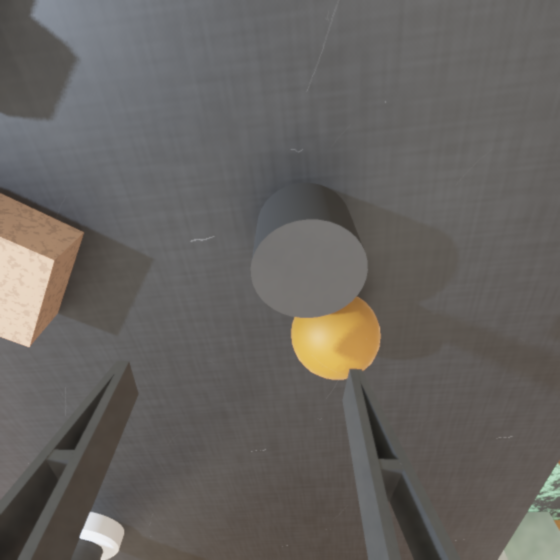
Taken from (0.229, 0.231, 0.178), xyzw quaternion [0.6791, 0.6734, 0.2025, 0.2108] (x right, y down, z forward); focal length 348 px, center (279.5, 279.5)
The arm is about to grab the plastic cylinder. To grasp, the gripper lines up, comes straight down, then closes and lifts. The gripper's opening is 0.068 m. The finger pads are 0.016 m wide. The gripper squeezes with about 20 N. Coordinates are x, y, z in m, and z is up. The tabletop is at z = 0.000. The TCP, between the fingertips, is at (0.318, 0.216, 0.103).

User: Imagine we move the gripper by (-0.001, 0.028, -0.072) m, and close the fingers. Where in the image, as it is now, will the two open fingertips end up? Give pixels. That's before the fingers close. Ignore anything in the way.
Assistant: (242, 260) and (380, 265)

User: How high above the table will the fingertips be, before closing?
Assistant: 0.031 m

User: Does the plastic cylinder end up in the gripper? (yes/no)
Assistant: yes

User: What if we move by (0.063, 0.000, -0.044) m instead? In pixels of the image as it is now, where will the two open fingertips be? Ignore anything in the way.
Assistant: (193, 391) and (322, 395)

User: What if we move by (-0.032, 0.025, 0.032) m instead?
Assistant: (166, 398) and (515, 409)

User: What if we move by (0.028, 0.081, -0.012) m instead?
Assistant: (367, 401) and (539, 406)

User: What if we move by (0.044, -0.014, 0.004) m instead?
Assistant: (121, 463) and (299, 468)

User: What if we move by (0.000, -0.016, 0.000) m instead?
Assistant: (84, 378) and (295, 385)

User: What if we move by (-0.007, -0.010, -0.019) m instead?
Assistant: (120, 322) and (312, 328)

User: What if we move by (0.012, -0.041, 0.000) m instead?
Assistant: (22, 401) and (222, 407)
